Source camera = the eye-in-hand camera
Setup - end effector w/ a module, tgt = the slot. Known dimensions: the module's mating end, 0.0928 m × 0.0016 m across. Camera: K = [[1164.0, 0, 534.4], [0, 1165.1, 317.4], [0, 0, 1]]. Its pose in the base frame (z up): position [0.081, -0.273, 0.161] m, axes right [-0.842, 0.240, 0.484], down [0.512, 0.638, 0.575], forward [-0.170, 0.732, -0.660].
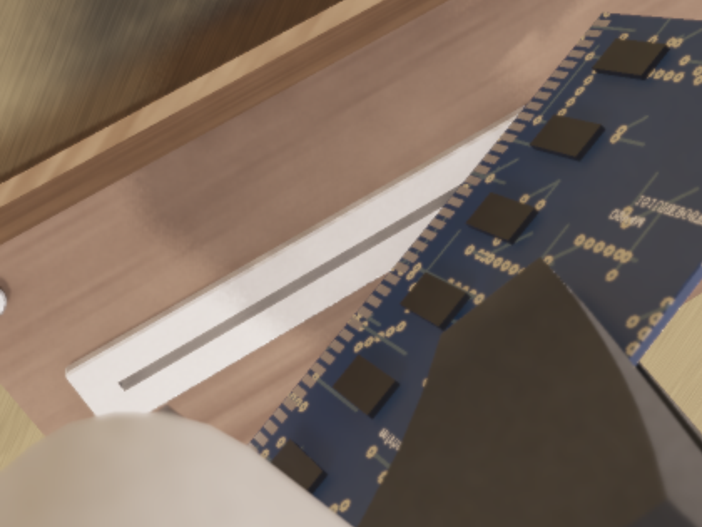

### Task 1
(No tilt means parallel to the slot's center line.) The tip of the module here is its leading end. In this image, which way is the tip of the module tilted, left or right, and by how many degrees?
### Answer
Left, 7 degrees
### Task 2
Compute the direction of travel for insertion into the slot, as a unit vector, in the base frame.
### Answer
[0.00, 0.21, -0.98]
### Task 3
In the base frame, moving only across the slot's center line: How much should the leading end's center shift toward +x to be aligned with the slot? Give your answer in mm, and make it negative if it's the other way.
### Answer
-1.8
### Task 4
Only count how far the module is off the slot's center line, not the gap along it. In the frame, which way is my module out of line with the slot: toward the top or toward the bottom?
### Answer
top
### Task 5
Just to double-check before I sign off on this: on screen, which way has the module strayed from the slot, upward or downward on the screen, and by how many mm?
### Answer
Upward, 4.3 mm
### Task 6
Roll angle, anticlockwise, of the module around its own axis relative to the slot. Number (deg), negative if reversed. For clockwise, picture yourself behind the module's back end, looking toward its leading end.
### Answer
17
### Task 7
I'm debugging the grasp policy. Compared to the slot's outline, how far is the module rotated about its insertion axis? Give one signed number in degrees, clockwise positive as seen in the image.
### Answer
-17°
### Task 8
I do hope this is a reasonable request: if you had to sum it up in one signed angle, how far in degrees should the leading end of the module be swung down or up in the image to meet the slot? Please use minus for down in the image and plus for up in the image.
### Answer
+9°
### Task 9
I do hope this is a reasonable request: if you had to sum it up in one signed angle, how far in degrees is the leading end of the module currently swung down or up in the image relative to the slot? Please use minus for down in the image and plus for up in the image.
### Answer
-9°
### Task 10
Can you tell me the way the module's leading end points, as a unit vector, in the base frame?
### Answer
[0.17, 0.30, -0.94]
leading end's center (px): (405, 258)
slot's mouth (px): (388, 232)
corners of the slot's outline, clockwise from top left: (129, 375), (621, 90), (625, 101), (136, 384)
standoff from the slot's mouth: 19.2 mm
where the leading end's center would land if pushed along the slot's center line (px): (364, 210)
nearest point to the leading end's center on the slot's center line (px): (431, 281)
